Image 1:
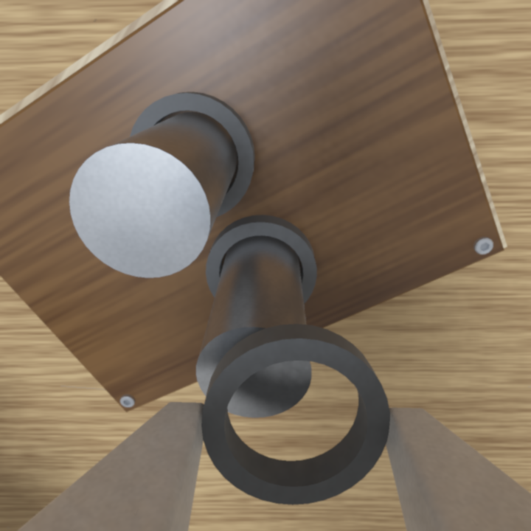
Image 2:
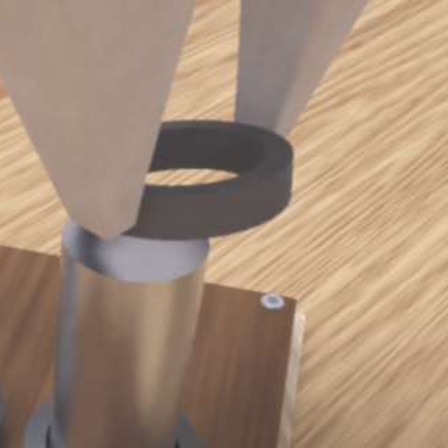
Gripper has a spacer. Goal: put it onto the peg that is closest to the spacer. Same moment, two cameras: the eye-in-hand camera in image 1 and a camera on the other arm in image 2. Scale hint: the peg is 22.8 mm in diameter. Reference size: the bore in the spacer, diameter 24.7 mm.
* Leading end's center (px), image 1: [292, 404]
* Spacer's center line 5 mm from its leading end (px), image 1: [295, 420]
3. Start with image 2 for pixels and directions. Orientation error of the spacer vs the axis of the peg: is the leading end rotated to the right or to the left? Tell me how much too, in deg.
Right, 9 degrees
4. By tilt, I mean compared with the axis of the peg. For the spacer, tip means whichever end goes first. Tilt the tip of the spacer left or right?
Left
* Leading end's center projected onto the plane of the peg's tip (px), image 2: [179, 226]
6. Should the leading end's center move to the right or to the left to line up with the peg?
Left
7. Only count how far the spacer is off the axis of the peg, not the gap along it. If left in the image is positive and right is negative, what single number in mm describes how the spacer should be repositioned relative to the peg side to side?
+6.3 mm
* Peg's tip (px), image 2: [136, 238]
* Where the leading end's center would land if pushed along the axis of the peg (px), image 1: [292, 385]
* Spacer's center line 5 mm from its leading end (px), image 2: [183, 165]
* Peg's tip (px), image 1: [253, 375]
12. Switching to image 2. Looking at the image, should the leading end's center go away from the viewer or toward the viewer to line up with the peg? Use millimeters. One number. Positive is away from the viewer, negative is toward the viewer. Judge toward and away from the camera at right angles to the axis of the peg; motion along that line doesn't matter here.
-4.8
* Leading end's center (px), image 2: [183, 198]
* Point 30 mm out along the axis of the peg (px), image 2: [158, 41]
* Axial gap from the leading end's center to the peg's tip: 5.0 mm
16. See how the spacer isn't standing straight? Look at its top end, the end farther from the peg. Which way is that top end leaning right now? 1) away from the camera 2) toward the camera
1
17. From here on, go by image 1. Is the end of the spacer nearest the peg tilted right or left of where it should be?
left
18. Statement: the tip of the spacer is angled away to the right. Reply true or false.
false
